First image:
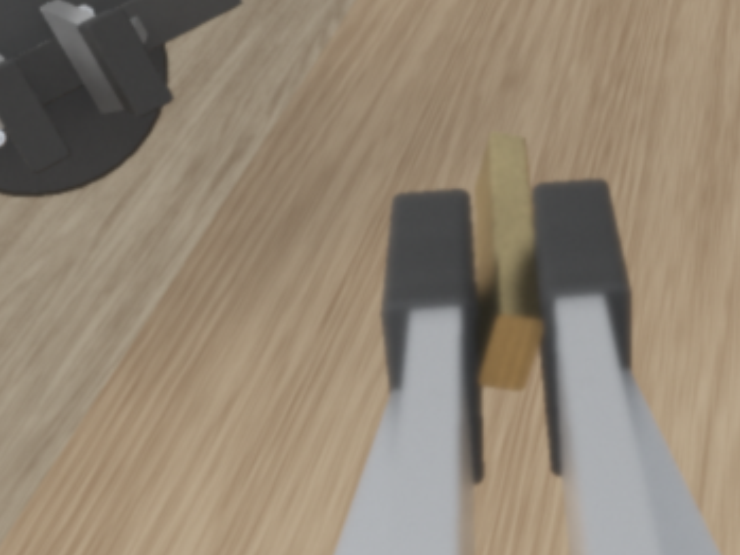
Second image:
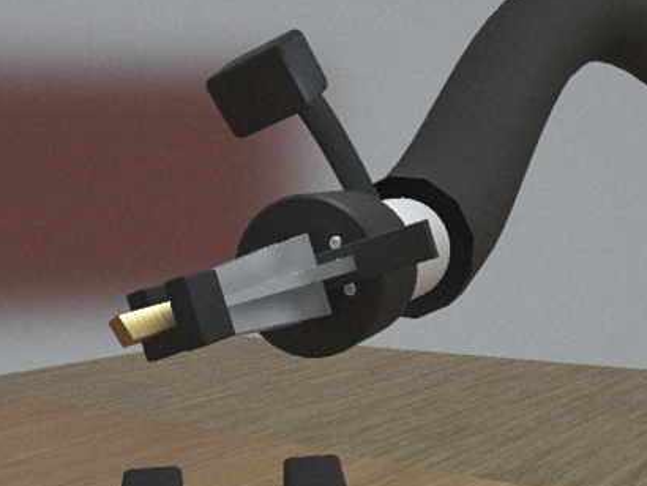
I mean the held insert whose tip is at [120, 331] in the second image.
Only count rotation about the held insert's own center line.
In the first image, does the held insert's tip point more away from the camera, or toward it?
away

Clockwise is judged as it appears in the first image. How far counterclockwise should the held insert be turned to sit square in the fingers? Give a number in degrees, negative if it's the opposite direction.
17

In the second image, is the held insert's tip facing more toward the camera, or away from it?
toward
